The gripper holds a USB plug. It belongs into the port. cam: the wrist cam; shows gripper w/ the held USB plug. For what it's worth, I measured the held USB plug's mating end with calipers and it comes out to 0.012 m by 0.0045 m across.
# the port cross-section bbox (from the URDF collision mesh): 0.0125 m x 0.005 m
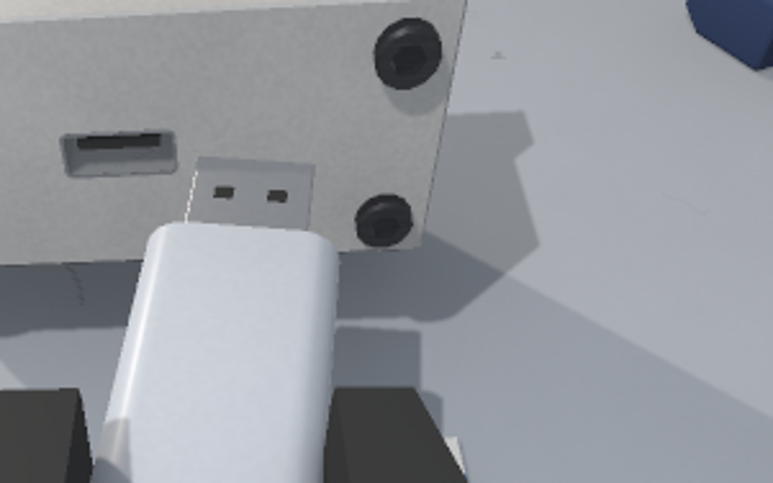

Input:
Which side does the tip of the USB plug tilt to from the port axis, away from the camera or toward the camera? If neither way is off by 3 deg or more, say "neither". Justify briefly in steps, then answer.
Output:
If it were straight, the USB plug would be seen about 36° from end-on
It's seen about 37° from end-on
Its rear end leans 37 - 36 = 1° away from the camera, so its tip points toward the camera
Answer: neither
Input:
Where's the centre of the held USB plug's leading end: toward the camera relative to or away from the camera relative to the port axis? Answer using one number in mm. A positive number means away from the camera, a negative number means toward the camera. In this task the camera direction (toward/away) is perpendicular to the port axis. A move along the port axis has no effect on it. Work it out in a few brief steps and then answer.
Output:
Tip at [255, 177], port at [119, 154]
Gap along the axis ≈ 11.6 mm
Pushed straight in, it lands at [252, 111]
Its miss has a component of 46.0 px toward the camera
Scale that way ≈ 7.91 px/mm
Offset = 46.0 / 7.91 = 5.8 mm
Answer: -5.8
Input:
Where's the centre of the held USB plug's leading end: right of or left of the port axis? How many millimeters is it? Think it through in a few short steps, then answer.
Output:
Tip at [255, 177], port at [119, 154]
Gap along the axis ≈ 11.6 mm
Pushed straight in, it lands at [252, 111]
Its miss has a component of 132.0 px right
Scale that way ≈ 8.82 px/mm
Offset = 132.0 / 8.82 = 15.0 mm
Answer: Right, 15.0 mm
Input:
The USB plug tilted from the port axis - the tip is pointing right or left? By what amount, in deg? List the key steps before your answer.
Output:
Tip at [255, 177]
30 mm back along its center line: [220, 396]
If it were straight, that would be at [266, 396]
The difference has a component of 45.1 px left
At about 11.58 px/mm, that's 45.1 / 11.58 = 3.9 mm
Its rear end leans asin(3.9 / 30) = 7° that way, so its tip points right
Answer: Right, 7 deg
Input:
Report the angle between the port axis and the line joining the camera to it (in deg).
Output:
35 deg
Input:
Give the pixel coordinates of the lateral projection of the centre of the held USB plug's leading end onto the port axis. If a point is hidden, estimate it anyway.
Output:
[114, 220]
